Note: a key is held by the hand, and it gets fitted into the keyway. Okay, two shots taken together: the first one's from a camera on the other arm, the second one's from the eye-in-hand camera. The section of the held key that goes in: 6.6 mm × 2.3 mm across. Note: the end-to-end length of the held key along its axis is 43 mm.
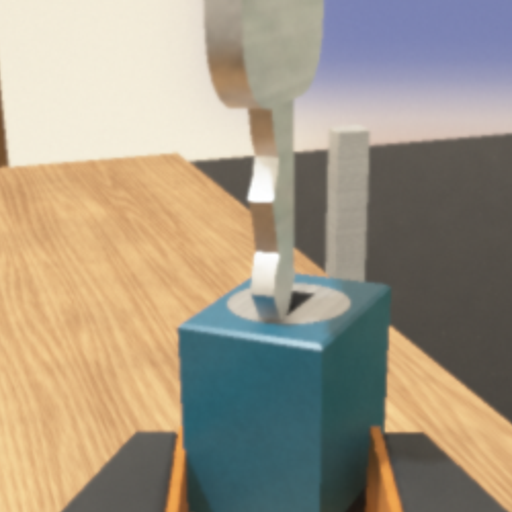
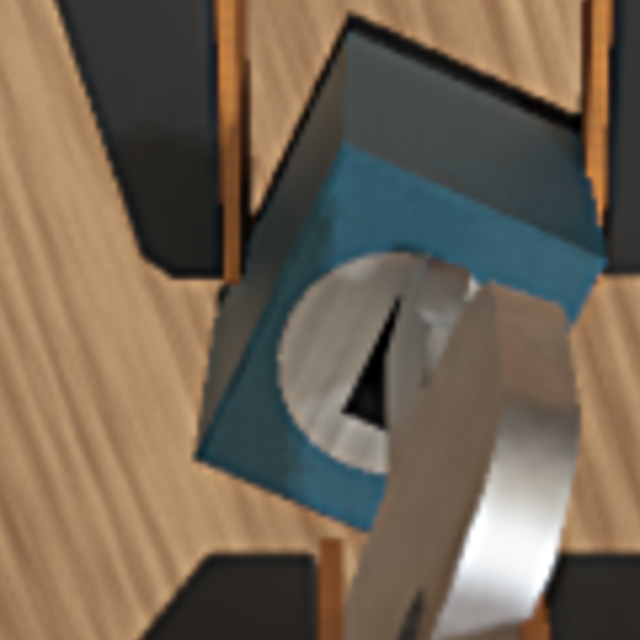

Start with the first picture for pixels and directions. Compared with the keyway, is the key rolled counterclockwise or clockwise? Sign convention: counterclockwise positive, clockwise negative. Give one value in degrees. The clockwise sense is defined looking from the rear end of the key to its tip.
5

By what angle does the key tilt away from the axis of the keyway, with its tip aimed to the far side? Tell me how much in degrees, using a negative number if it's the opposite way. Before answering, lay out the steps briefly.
If it were straight, the key would be seen about 70° from end-on
It's seen about 72° from end-on
Its rear end leans 72 - 70 = 2° to the far side, so its tip points to the near side
Answer: -2

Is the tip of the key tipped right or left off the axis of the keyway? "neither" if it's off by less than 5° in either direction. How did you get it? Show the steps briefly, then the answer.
Tip at [273, 315]
20 mm back along its center line: [270, 108]
If it were straight, that would be at [272, 109]
The difference has a component of 1.9 px left
At about 10.88 px/mm, that's 1.9 / 10.88 = 0.2 mm
Its rear end leans asin(0.2 / 20) = 1° that way, so its tip points right
Answer: neither

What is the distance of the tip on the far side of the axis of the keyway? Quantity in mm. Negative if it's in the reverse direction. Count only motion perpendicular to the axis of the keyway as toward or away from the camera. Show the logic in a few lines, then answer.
The first picture: tip at [273, 315], keyway at [288, 303]
The second picture: tip at [427, 292], keyway at [395, 365]
Let g be the gap along the axis, d the offset away from the first picture's camera, and s the offset to the right in the first picture
s ≈ -1.6 mm
In the first picture it looks -1.2 mm out along the axis: 0.94 g + 0.33 d = -1.2
In the second picture it looks -3.8 mm out along the axis: 0.37 g + 0.93 d - 0.02 s = -3.8
Solving: g = 0.2 mm, d = -4.2 mm
Answer: -4.2

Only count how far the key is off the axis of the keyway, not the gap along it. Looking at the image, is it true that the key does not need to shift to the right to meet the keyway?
No

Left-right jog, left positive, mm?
-1.6 mm
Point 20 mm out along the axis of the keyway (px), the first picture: [288, 103]
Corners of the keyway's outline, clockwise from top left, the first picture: [259, 312], [289, 290], [316, 294], [287, 316]
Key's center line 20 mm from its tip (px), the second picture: [435, 455]
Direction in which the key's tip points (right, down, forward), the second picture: [0.04, -0.47, 0.88]
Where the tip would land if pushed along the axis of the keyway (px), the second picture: [427, 290]
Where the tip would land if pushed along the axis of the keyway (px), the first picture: [273, 317]
